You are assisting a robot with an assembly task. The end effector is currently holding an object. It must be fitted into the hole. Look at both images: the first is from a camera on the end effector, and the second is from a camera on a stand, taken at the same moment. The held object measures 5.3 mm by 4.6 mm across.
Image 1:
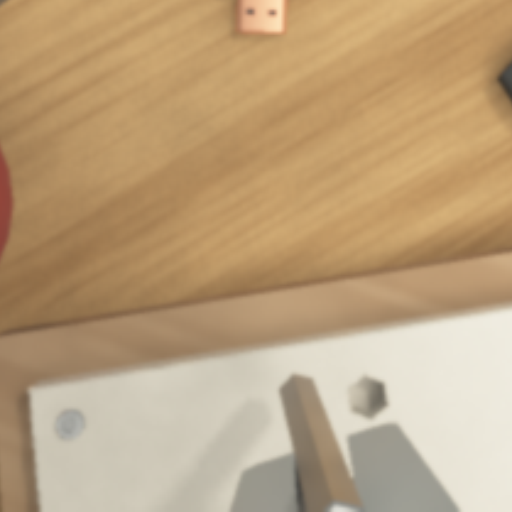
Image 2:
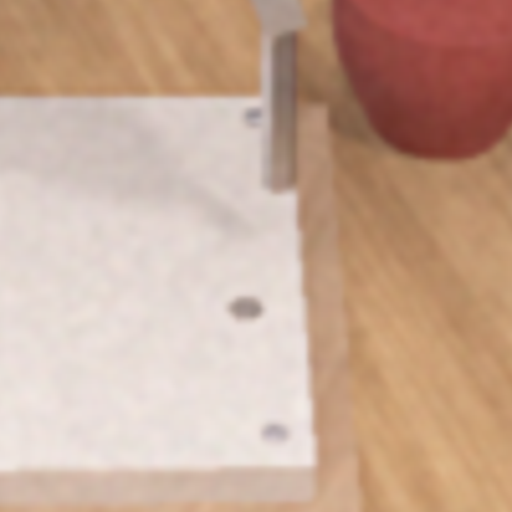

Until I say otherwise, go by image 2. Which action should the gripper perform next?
Tilt the object's tail end 2° right and 4° away from the camera, pivoting on its leading end. Roll it 8° clockwise, as seen from its tail end. Move the object 4 mm left and 9 mm toward the camera. Then push it straight in.
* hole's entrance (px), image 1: (367, 397)
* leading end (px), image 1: (298, 393)
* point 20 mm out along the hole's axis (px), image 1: (372, 422)
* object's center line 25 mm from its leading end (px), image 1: (311, 436)
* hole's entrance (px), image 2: (246, 307)
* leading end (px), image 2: (278, 183)
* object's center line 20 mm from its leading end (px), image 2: (278, 90)
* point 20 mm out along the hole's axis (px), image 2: (251, 211)
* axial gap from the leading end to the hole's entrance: 17 mm
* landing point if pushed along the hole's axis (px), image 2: (273, 265)
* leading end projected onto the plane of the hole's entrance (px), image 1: (300, 375)
